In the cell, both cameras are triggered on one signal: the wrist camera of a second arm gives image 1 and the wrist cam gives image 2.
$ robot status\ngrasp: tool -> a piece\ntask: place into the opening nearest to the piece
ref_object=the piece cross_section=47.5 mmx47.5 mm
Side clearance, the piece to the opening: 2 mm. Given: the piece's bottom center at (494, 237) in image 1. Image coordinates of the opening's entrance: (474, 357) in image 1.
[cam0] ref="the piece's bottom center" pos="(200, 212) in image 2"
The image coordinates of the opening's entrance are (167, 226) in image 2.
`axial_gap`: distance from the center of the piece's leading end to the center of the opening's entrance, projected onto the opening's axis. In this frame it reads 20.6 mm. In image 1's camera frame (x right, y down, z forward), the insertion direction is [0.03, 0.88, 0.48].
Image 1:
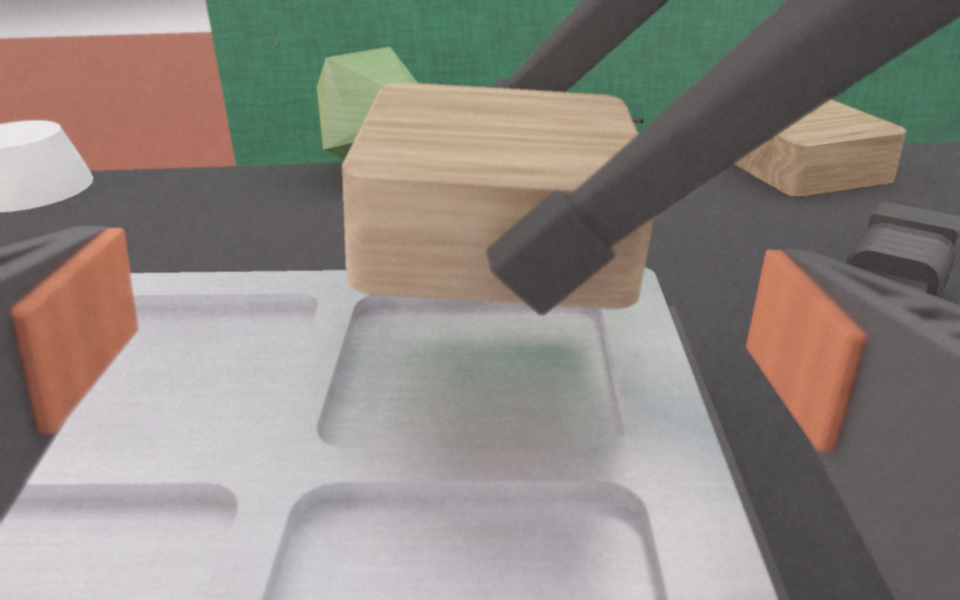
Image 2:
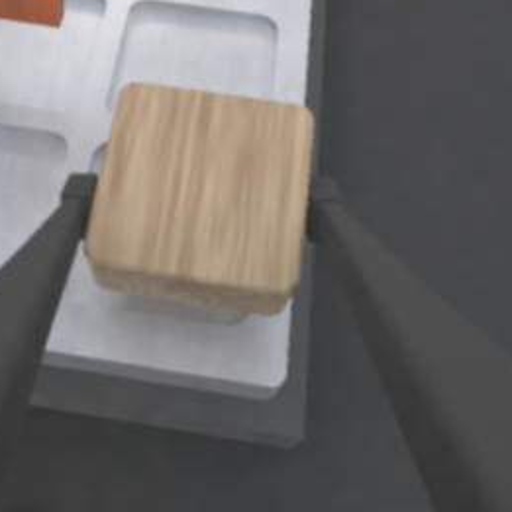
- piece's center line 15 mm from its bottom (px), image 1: (499, 160)
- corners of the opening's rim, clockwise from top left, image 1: (358, 292), (597, 289), (633, 447), (308, 449)
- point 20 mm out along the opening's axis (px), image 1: (470, 262)
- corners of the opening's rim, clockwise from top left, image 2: (96, 137), (265, 162), (249, 330), (56, 299)
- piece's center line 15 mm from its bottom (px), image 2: (202, 188)
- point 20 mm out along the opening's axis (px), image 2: (169, 194)
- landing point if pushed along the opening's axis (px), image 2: (195, 244)
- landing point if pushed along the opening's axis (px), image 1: (496, 332)
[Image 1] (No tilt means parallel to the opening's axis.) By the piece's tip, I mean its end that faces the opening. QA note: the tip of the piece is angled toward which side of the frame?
Left
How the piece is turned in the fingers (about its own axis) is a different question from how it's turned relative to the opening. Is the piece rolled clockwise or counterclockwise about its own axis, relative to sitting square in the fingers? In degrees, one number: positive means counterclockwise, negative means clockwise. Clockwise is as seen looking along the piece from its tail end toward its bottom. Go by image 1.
-8
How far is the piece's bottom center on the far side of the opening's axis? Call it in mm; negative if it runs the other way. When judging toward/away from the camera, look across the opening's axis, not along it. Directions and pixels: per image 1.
+9
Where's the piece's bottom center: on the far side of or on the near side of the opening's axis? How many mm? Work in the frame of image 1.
9 mm to the far side
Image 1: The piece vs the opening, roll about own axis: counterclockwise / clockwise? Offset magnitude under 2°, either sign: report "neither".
neither
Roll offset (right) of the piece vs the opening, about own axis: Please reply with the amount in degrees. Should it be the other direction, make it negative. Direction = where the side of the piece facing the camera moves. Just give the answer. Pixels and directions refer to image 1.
-1
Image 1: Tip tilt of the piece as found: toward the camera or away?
As found, the tip is tilted 2° away from the camera.
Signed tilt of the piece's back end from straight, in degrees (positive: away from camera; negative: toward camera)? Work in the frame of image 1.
-2°
